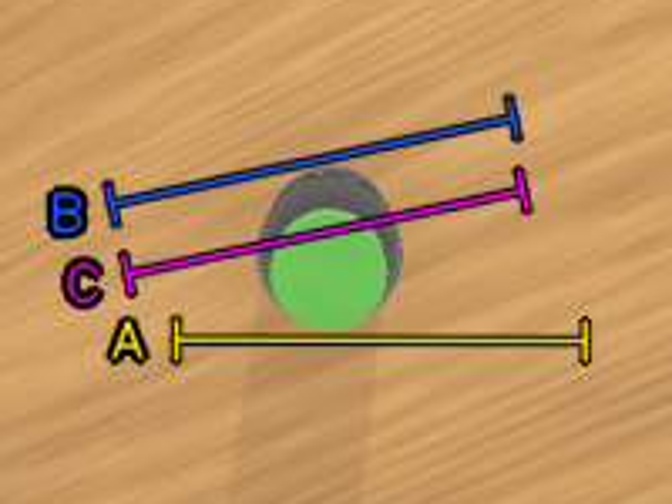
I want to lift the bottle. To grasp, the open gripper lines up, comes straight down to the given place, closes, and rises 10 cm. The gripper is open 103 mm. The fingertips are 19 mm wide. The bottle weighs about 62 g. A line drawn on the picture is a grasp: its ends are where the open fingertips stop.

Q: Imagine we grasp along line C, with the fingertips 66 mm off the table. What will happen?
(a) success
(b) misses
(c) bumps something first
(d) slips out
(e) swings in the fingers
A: a
